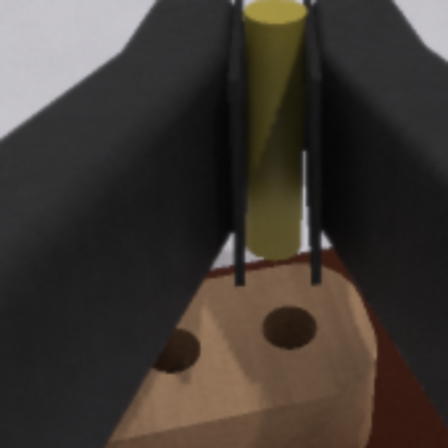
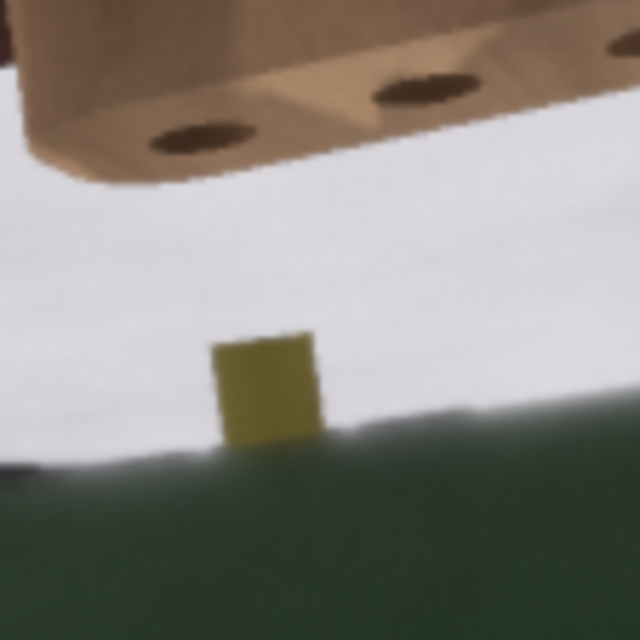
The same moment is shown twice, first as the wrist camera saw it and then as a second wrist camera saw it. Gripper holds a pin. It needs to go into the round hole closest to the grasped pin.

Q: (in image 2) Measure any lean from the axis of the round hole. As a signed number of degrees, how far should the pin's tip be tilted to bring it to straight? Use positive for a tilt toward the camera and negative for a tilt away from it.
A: -10.2°

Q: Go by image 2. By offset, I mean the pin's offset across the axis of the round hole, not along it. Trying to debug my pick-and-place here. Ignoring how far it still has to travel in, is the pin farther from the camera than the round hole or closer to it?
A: Farther

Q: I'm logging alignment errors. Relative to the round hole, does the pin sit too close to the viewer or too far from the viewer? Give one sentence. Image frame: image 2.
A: It sits too far from the viewer.

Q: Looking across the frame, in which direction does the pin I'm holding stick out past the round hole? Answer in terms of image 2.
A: To the right.

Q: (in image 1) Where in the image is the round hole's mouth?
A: [289, 327]

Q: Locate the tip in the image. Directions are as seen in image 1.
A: [274, 243]

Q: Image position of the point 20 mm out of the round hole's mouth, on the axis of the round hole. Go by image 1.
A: [289, 205]

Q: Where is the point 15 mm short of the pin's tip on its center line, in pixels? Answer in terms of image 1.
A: [274, 128]

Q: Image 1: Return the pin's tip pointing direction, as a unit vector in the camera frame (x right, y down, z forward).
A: [-0.01, 0.87, 0.49]

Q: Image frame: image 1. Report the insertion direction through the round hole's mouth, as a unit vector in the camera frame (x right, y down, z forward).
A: [0.00, 0.77, 0.64]

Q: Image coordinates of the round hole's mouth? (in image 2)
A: [202, 138]

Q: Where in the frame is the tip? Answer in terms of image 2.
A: [260, 338]

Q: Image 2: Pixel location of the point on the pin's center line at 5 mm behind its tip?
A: [272, 420]

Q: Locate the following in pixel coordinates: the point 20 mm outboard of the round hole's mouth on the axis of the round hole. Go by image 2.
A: [247, 466]

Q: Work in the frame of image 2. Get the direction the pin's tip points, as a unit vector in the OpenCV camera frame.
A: [-0.14, -0.99, -0.02]

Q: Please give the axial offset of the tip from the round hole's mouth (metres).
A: 0.0122

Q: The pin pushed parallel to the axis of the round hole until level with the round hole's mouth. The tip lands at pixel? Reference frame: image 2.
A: [233, 141]

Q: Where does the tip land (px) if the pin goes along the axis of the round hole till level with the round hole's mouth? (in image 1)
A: [275, 315]
